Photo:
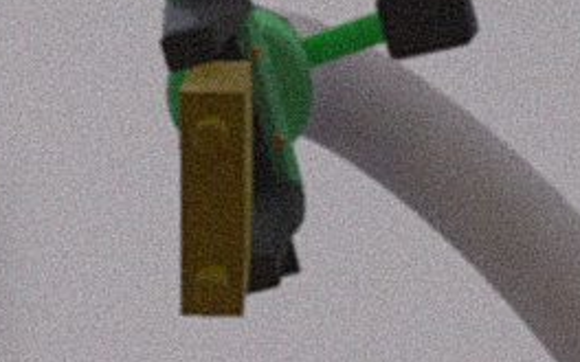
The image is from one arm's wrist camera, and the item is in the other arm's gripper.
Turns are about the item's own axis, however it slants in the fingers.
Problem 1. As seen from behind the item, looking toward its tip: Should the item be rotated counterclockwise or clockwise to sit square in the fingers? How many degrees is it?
clockwise, 15°

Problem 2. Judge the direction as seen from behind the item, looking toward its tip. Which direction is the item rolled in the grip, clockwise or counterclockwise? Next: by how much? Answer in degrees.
counterclockwise, 15°
